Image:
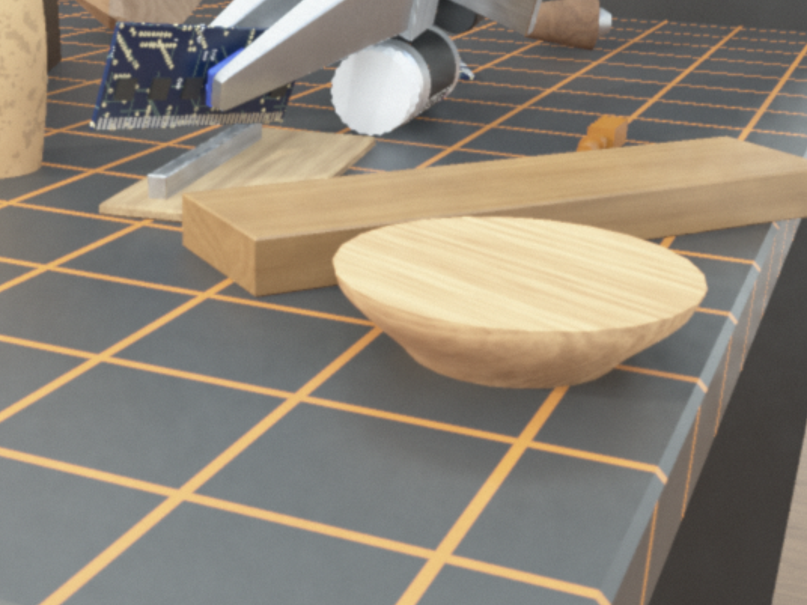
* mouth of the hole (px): [210, 143]
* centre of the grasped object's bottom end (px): [193, 125]
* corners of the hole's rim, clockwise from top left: [154, 173], [248, 118], [256, 119], [164, 174]
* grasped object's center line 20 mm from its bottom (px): [210, 66]
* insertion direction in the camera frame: [-0.02, 0.91, 0.41]
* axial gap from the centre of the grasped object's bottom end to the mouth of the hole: 5.9 mm
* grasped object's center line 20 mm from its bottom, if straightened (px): [191, 61]
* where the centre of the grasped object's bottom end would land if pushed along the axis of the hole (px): [193, 143]
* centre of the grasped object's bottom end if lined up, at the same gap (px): [209, 125]

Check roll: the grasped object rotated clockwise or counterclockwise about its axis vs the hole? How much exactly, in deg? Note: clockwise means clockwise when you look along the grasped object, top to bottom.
25 deg clockwise

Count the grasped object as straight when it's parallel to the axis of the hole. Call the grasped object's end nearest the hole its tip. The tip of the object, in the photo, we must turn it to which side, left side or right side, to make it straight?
right

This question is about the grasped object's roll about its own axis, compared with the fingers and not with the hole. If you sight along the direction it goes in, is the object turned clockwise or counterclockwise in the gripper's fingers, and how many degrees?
Clockwise, 11 degrees

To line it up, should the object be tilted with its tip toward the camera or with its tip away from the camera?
Tilt it 8° with its tip toward the camera.

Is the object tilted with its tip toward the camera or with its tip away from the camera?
It's tilted 8° with its tip away from the camera.
